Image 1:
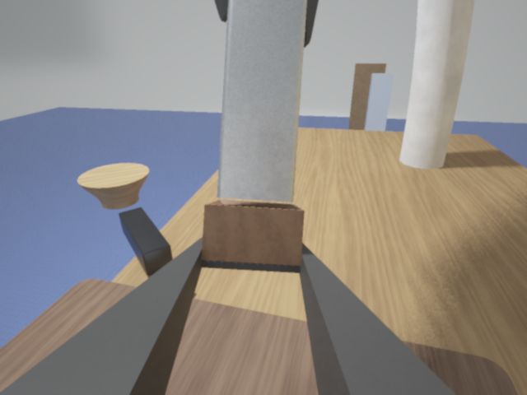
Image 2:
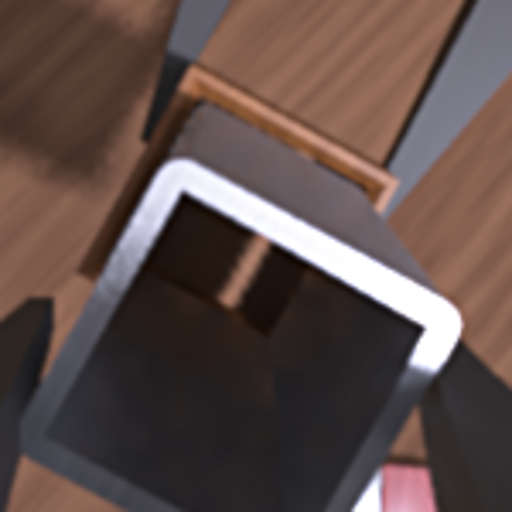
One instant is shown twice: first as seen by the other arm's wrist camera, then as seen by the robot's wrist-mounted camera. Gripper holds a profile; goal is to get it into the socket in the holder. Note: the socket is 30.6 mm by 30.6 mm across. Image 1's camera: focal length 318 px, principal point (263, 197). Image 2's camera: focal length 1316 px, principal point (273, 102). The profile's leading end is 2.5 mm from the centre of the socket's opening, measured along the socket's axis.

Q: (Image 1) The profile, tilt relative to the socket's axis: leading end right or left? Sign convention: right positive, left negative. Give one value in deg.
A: 0
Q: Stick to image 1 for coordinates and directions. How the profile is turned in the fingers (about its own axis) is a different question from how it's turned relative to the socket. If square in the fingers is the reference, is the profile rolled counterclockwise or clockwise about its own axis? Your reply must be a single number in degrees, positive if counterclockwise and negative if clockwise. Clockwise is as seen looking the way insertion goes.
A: -27
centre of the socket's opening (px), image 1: (254, 204)
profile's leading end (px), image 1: (255, 198)
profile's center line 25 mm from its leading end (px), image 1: (258, 140)
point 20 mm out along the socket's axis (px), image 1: (257, 157)
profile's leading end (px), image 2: (237, 229)
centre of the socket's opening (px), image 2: (237, 227)
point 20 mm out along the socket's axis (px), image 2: (237, 248)
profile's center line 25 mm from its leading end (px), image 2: (237, 257)
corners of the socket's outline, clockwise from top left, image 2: (200, 95), (369, 189), (274, 357), (105, 264)
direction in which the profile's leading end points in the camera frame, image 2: [-0.03, -0.05, 1.00]
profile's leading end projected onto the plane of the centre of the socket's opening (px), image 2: (237, 227)
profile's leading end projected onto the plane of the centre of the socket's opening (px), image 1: (254, 204)
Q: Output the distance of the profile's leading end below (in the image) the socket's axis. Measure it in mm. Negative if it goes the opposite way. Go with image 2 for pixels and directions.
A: 0.0
